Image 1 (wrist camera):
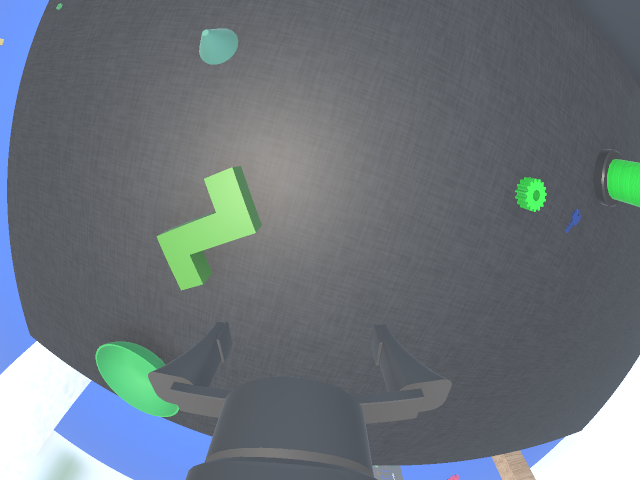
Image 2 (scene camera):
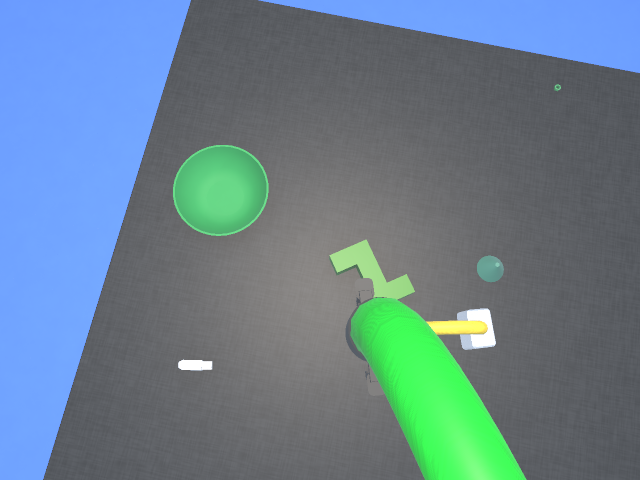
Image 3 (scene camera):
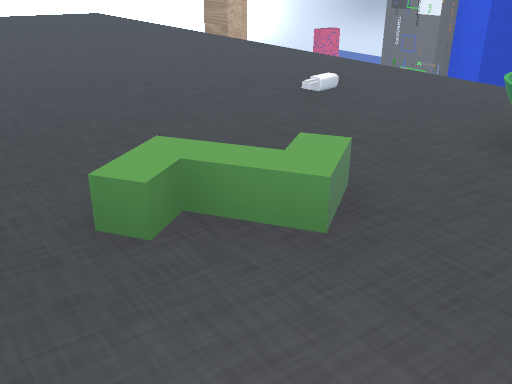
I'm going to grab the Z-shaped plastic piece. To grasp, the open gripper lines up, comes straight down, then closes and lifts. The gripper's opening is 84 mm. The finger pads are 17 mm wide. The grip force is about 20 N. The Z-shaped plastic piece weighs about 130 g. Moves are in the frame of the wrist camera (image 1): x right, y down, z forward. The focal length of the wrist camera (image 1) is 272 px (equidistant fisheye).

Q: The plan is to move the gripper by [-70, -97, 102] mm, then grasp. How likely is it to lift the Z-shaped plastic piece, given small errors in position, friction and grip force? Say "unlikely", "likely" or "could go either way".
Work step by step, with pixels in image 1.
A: Open fingertips: [196, 198] and [277, 196]
Their height above the table: 9 mm
Way in: clear.
The fingers overlap it by 20 mm from their tips.
Width at the pads: 34 mm
Once gripped, the pads press on it about 10° from head-on.
Weight: about 130 g
Center of mass: [207, 230], 44 mm horizontally from the middle of where it's gripped
The pads can hold that.
Answer: likely
